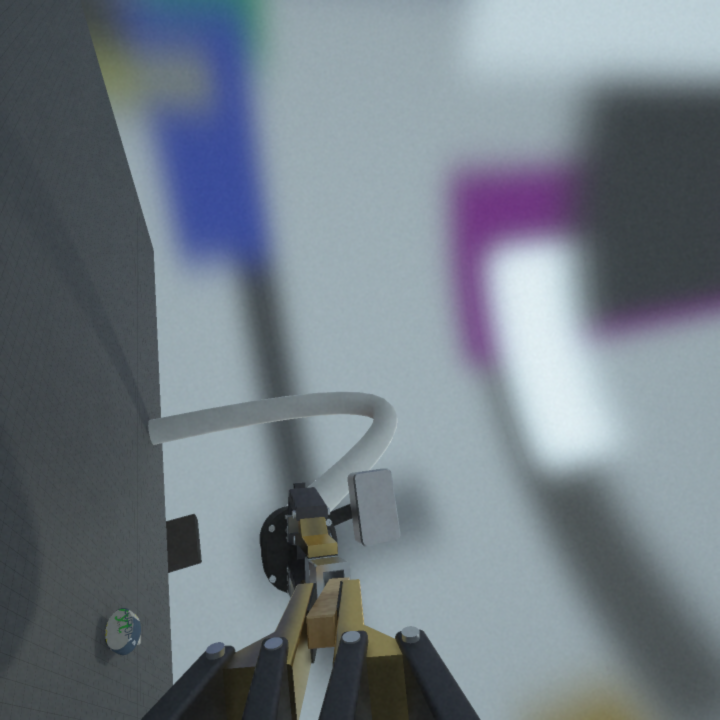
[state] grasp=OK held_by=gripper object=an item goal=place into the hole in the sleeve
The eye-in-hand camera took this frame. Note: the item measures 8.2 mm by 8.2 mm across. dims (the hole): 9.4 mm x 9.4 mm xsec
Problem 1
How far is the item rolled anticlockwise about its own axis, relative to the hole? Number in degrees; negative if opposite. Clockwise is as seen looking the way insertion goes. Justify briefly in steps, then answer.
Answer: Across its tip, its midline runs from (331, 589) to (348, 588)
Matched to the hole, that would run from (331, 589) to (348, 588)
So it's rolled about 0°
=> 0
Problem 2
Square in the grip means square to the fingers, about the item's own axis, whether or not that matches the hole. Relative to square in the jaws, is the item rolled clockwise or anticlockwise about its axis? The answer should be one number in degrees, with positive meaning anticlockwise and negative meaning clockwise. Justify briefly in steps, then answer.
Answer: Across its tip, its midline runs from (331, 589) to (348, 588)
Square in the fingers, that would run from (331, 589) to (348, 588)
So it's rolled about 0°
=> 0
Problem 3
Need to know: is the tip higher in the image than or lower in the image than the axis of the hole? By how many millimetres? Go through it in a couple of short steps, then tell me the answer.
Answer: Tip at (340, 588), hole at (334, 582)
Gap along the axis ≈ 27.9 mm
Pushed straight in, it lands at (328, 578)
Its miss has a component of 4.3 px toward the top of the picture
Scale that way ≈ 2.35 px/mm
Offset = 4.3 / 2.35 = 1.8 mm
=> higher, 1.8 mm
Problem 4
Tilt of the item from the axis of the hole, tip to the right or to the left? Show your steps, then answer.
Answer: Tip at (340, 588)
50 mm back along its center line: (324, 624)
If it were straight, that would be at (374, 617)
The difference has a component of 47.8 px to the left
At about 3.19 px/mm, that's 47.8 / 3.19 = 15.0 mm
Its rear end leans asin(15.0 / 50) = 17° that way, so its tip points to the right
=> right
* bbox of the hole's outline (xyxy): [323, 570, 344, 595]
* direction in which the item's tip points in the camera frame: [0.05, 0.30, 0.95]
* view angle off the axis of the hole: 14°
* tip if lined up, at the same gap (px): (347, 593)
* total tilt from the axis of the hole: 18°
